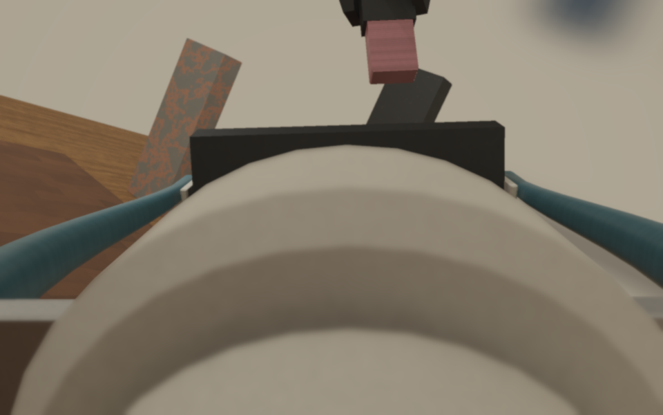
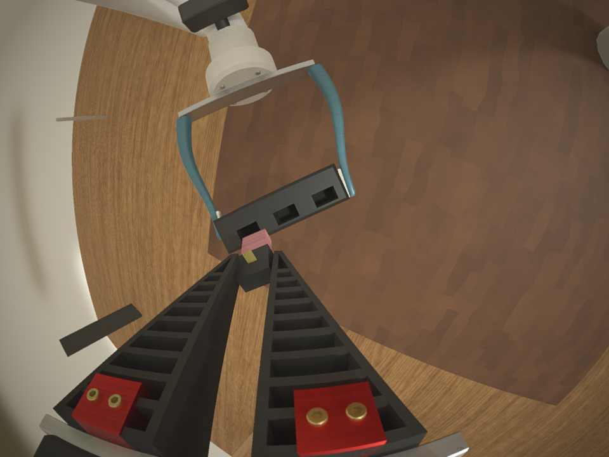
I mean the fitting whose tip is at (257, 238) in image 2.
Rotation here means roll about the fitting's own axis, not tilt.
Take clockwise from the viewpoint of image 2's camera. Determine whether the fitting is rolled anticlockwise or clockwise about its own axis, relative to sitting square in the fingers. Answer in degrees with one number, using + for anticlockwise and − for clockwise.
19
